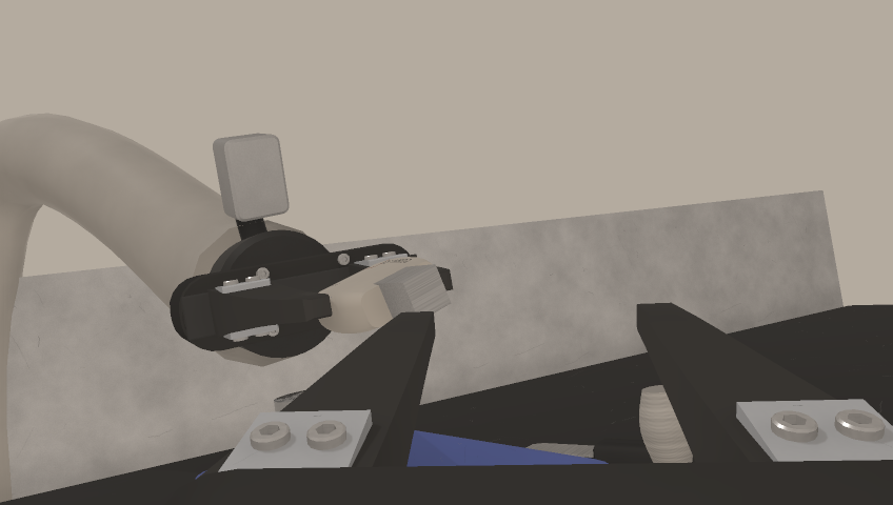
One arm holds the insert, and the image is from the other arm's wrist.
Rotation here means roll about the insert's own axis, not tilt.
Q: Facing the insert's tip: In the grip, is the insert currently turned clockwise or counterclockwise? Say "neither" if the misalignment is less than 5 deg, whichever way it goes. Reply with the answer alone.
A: counterclockwise
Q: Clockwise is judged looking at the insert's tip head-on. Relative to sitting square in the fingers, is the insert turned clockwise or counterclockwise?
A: counterclockwise
